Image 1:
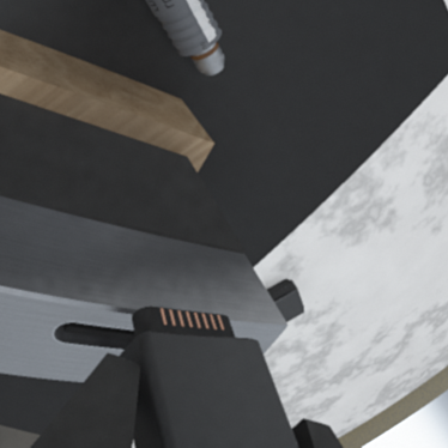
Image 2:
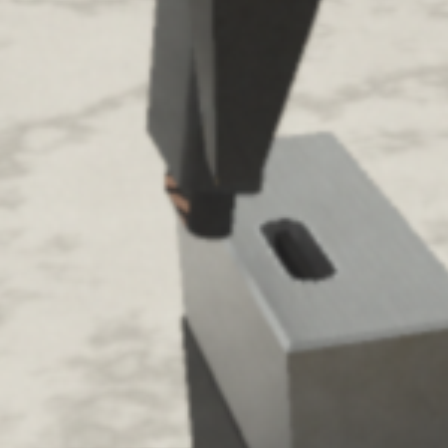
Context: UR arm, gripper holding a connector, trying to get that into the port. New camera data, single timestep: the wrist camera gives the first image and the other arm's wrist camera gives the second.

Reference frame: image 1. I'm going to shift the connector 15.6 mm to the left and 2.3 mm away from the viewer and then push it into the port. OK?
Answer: No. Tilt the connector's back end 5° to the right and 7° toward the viewer, pivoting on its tip. Then make that move, and guide it straight in.

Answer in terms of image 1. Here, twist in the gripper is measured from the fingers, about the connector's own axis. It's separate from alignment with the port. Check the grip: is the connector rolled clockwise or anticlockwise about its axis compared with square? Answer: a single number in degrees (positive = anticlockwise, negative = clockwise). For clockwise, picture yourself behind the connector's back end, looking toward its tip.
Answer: -4
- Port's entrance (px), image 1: [107, 337]
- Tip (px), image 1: [182, 318]
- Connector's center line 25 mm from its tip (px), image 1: [216, 435]
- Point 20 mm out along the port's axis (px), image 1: [129, 422]
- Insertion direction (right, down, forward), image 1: [-0.32, -0.50, 0.80]
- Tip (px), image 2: [197, 211]
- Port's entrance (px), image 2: [296, 249]
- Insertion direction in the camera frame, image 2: [0.00, 0.88, 0.47]
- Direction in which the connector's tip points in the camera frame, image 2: [-0.15, 0.90, 0.42]
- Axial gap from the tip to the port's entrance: 2.6 mm
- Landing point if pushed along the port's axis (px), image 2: [198, 229]
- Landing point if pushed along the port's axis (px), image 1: [178, 309]

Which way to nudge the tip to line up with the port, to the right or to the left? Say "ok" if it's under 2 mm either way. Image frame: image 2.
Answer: Right
